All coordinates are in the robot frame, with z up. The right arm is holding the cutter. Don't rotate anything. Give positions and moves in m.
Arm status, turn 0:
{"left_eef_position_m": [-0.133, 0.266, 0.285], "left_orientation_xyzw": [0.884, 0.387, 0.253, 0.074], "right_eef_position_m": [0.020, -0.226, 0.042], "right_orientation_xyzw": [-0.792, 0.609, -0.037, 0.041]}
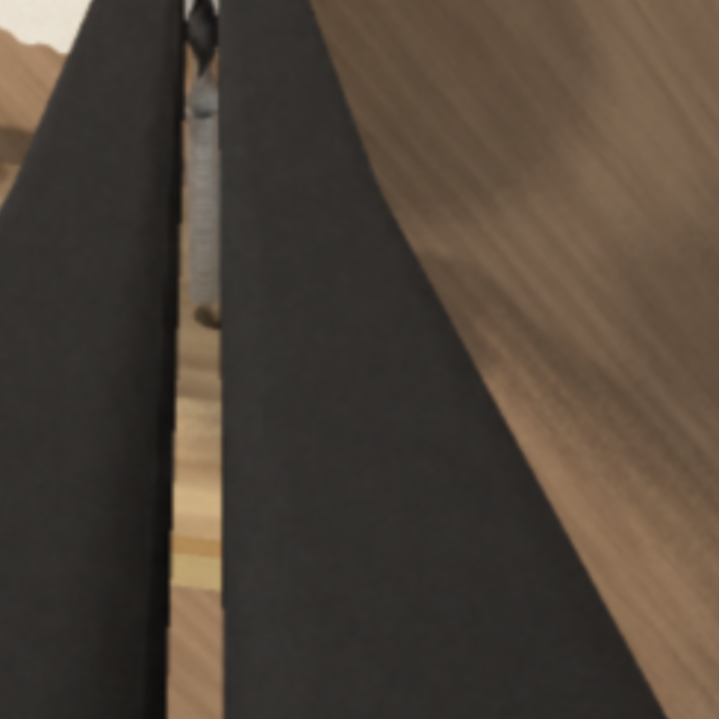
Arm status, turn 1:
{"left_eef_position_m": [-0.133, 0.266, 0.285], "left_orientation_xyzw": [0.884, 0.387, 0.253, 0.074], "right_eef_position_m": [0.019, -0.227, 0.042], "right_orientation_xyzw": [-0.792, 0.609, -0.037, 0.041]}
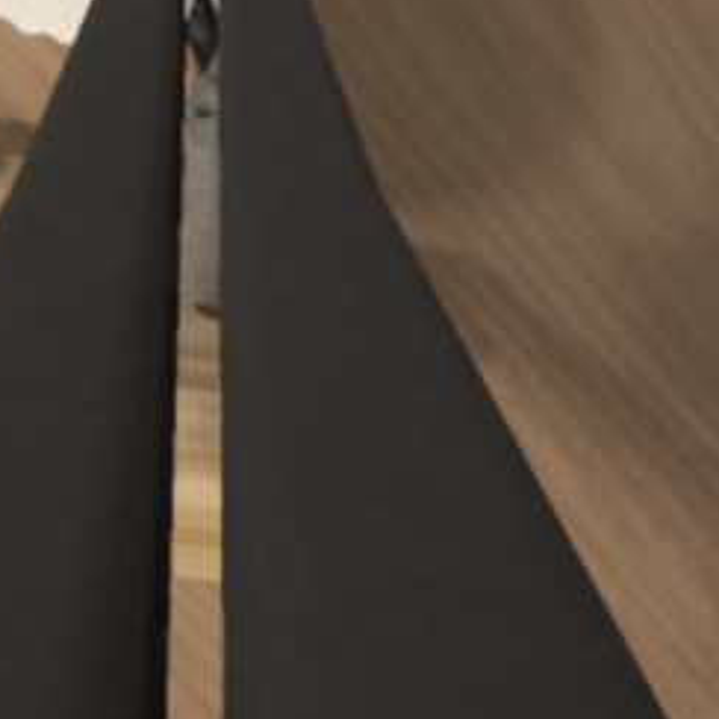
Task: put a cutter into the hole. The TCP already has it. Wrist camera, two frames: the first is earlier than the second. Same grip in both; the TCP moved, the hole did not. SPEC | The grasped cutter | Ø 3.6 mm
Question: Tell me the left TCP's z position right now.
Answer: 0.285 m
